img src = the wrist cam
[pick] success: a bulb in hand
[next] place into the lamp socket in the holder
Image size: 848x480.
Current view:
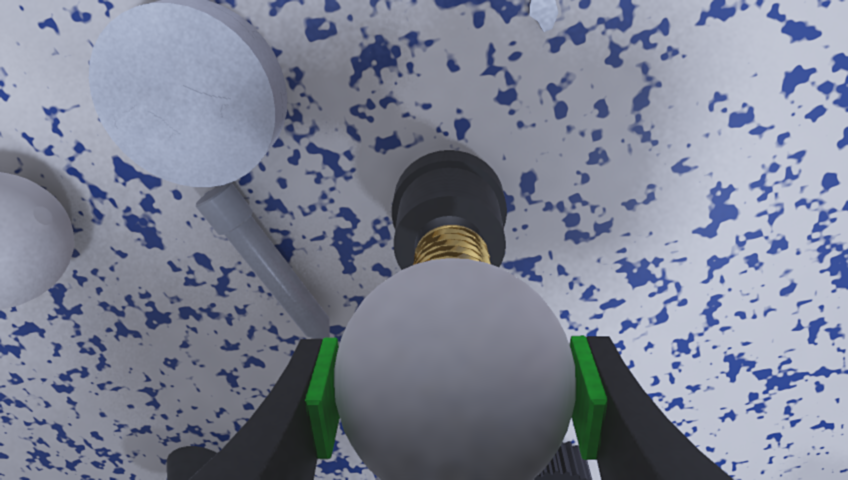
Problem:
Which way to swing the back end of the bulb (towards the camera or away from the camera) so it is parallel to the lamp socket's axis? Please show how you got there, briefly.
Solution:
If it were straight, the bulb would be seen about 31° from end-on
It's seen about 29° from end-on
Its back end leans 31 - 29 = 2° towards the camera, so its leading end points away from the camera
Final answer: away
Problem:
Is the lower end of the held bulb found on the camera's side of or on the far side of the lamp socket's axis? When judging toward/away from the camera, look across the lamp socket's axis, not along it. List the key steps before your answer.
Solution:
Leading end at x=451, y=256, lamp socket at x=449, y=247
Gap along the axis ≈ 14.1 mm
Pushed straight in, it lands at x=450, y=227
Its miss has a component of 20.1 px towards the camera
Scale that way ≈ 3.53 px/mm
Offset = 20.1 / 3.53 = 5.7 mm
Final answer: camera's side
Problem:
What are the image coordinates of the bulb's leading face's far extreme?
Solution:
x=451, y=286
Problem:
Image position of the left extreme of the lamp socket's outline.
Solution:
x=414, y=247
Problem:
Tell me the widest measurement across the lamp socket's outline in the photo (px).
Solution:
70 px
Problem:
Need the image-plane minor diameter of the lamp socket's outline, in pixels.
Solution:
60 px
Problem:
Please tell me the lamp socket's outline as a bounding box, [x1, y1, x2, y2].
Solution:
[414, 216, 484, 276]
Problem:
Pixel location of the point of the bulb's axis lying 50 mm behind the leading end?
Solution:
x=454, y=429
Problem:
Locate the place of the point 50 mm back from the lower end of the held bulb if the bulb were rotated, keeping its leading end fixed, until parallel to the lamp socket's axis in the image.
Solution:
x=455, y=436
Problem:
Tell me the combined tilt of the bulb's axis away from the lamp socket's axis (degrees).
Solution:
2 degrees
